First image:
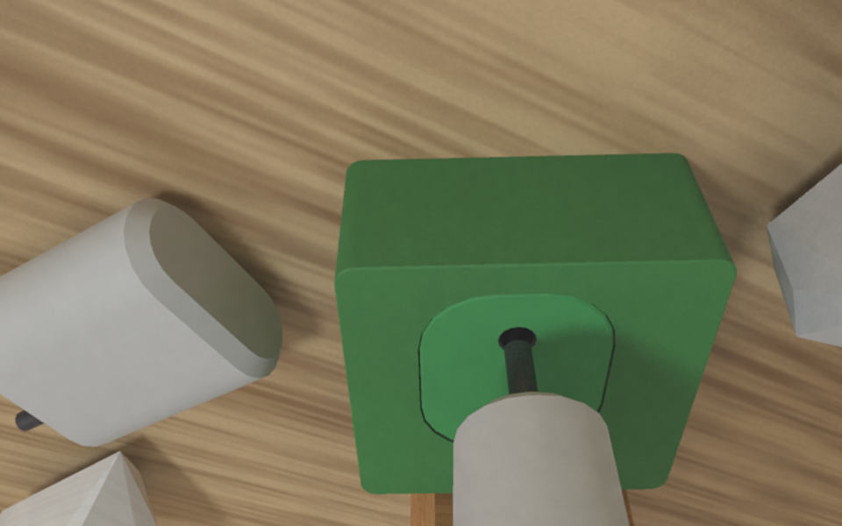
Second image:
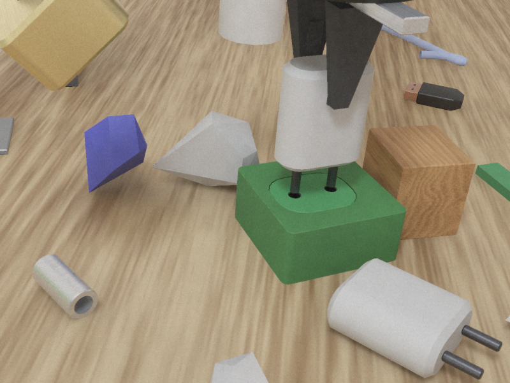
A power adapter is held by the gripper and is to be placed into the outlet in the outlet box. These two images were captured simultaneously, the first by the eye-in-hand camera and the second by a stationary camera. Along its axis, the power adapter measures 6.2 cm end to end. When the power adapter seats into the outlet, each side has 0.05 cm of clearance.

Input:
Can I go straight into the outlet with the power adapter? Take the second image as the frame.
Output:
Yes. It's lined up and straight, so guide it straight in.
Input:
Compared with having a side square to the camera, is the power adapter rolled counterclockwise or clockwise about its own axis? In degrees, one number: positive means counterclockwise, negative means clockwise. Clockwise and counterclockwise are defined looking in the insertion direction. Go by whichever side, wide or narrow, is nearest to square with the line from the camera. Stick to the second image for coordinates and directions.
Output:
+31.6
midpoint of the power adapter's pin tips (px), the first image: (514,385)
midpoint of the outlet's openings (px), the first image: (513,378)
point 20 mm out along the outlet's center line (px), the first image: (526,483)
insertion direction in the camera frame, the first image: [-0.01, -0.67, 0.74]
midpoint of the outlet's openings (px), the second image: (312,191)
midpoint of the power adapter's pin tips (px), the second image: (312,188)
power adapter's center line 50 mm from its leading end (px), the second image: (326,88)
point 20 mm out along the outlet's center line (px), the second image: (317,153)
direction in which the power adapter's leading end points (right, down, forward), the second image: [-0.07, 0.85, 0.52]
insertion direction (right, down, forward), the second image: [-0.07, 0.85, 0.52]
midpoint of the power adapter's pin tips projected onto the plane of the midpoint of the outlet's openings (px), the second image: (312,192)
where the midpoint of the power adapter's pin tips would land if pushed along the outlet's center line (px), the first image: (513,377)
